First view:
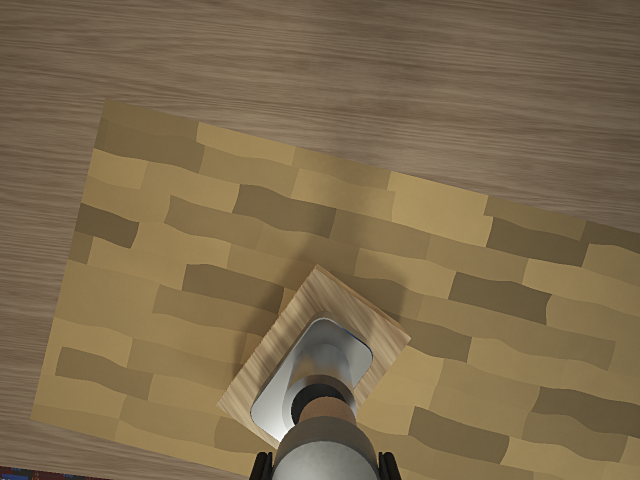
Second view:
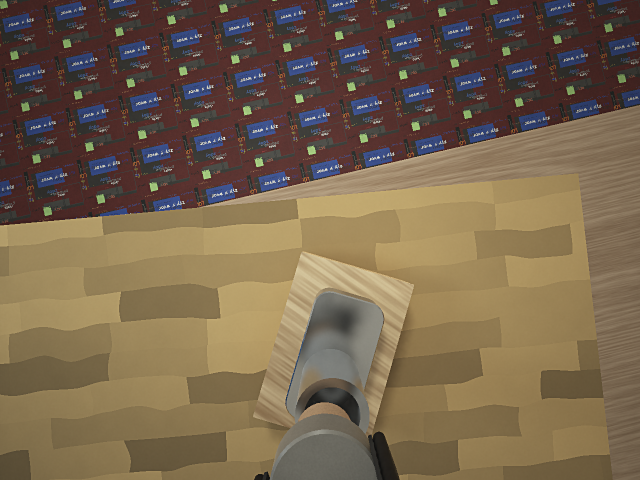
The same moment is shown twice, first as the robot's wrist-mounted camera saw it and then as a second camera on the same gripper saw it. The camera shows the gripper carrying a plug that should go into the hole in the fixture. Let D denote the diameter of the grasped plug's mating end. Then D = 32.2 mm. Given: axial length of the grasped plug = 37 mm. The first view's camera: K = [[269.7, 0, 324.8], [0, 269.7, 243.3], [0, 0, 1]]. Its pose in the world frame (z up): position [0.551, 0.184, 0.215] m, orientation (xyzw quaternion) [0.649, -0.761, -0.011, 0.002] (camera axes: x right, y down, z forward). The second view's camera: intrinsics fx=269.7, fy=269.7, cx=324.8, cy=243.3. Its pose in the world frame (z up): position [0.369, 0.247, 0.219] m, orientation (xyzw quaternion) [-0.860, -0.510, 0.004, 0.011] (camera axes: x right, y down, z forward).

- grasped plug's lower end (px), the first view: (327, 424)
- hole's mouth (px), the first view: (319, 411)
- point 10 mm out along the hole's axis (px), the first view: (318, 423)
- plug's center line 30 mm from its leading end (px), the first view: (325, 476)
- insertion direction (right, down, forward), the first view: [0.01, -0.02, 1.00]
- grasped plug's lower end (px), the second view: (324, 432)
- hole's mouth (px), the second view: (332, 415)
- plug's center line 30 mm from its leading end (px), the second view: (325, 476)
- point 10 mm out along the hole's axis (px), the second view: (332, 427)
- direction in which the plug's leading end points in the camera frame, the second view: [-0.01, 0.07, 1.00]
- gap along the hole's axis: 10.9 mm
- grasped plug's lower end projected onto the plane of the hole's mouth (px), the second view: (324, 419)
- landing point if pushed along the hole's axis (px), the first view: (327, 411)
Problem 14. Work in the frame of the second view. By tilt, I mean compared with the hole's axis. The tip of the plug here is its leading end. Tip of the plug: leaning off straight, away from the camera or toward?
Away
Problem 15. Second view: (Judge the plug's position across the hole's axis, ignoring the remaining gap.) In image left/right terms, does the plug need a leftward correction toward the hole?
No
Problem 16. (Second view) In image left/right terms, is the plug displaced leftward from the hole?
Yes
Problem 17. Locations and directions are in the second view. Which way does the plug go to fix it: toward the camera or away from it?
Toward the camera, 1.8 mm.
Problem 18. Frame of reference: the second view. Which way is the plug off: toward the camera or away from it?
Away from the camera, 1.8 mm.
